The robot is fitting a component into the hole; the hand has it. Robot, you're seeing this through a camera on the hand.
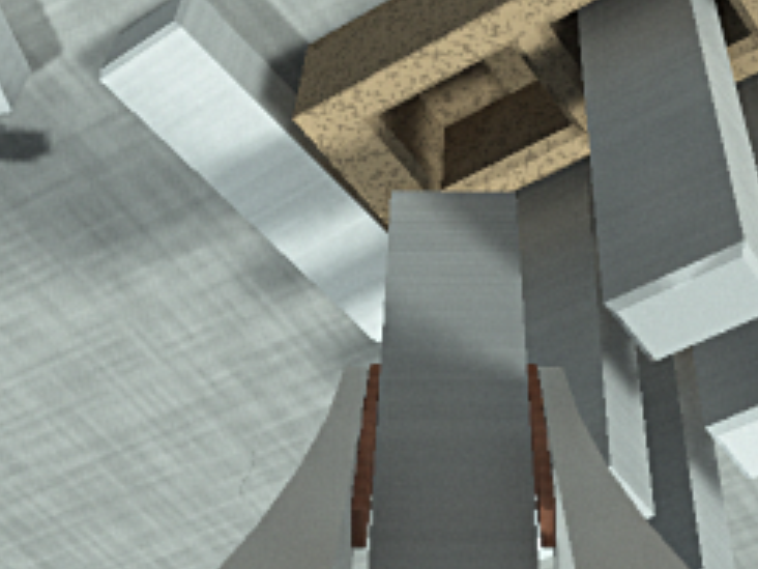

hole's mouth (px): (474, 126)
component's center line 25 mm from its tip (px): (453, 349)
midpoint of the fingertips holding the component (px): (453, 381)
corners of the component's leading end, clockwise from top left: (398, 192), (508, 192), (506, 241), (400, 241)
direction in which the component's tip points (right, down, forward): [0.00, -0.52, 0.85]
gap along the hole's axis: 15.9 mm
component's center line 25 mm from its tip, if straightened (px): (447, 352)

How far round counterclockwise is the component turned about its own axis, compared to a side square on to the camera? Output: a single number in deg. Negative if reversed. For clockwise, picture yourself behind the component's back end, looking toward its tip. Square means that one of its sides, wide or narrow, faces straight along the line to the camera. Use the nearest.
0

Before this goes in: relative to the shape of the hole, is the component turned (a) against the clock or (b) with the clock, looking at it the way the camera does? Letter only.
b

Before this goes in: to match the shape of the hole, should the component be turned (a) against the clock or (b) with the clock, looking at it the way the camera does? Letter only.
a

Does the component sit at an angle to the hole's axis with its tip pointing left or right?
left

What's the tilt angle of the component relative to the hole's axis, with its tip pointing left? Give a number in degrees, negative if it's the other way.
2

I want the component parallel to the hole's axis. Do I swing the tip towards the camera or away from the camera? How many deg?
1° towards

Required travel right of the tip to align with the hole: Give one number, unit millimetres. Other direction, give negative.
2.6

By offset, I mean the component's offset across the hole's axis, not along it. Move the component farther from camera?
No

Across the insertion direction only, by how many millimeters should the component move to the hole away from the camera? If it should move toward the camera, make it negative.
-3.8 mm
